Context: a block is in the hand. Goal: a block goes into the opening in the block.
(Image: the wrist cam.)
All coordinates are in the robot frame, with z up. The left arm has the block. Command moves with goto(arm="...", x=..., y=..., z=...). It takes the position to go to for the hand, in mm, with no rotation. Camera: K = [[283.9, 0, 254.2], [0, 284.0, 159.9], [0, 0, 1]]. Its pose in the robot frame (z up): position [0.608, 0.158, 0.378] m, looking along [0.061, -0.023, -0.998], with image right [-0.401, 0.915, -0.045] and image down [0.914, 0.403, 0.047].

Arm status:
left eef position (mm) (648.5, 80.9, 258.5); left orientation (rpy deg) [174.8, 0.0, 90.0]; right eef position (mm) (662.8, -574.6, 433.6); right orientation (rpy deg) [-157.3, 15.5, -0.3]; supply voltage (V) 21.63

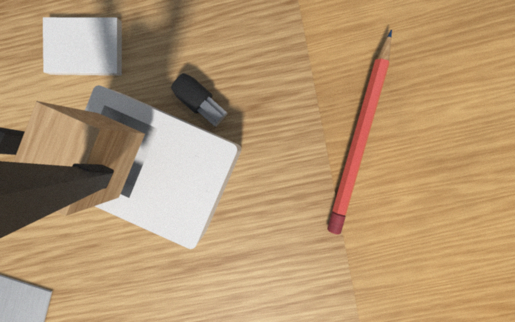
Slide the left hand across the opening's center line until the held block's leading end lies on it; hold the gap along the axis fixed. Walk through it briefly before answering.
Now at (648.5, 80.9, 258.5)
Move by (-1.2, -1.8, 0.0)
x: 648.5 - 1.2 = 647.3
y: 80.9 - 1.8 = 79.1
z: 258.5 + 0.0 = 258.5
Final answer: goto(arm="left", x=647.3, y=79.1, z=258.5)
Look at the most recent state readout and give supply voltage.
21.63 V
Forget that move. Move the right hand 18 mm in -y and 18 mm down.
goto(arm="right", x=662.8, y=-592.6, z=415.6)
